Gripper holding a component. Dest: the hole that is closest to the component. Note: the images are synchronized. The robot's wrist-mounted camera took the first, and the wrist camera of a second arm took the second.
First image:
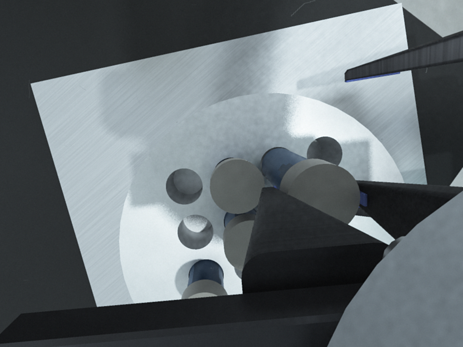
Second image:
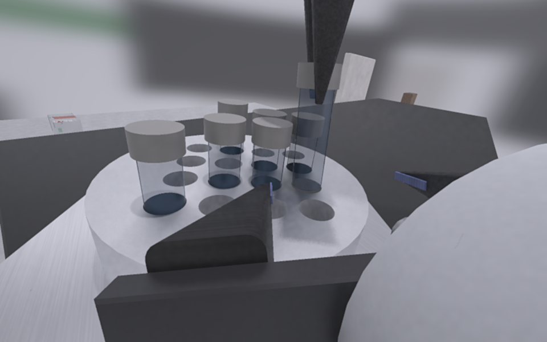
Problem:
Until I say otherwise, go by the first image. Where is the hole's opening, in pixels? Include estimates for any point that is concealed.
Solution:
(278, 165)

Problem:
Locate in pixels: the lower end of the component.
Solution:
(279, 165)

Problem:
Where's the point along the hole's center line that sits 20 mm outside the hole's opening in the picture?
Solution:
(285, 167)

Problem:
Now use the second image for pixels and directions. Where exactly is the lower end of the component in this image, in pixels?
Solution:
(306, 184)

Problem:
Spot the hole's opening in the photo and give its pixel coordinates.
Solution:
(306, 185)

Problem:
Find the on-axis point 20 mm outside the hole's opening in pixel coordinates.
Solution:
(311, 161)

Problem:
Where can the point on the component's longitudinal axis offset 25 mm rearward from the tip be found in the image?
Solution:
(309, 153)

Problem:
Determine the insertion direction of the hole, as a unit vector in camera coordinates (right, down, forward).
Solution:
[-0.11, 0.89, 0.44]

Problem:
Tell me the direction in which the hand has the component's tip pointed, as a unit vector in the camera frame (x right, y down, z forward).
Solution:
[-0.04, 0.91, 0.40]

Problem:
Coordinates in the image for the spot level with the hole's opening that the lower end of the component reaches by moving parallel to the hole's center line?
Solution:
(306, 185)

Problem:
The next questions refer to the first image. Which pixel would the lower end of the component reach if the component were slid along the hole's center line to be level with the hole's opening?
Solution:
(278, 165)

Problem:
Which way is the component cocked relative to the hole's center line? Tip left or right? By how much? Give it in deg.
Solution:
2° right

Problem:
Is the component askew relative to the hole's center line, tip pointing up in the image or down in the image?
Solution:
up

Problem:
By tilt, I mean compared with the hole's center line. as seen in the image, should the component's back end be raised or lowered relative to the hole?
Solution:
it should be raised.

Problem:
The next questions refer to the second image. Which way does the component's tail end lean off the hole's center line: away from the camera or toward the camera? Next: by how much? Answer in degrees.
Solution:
1° away

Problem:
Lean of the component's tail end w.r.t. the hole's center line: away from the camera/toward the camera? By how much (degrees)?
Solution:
1° away
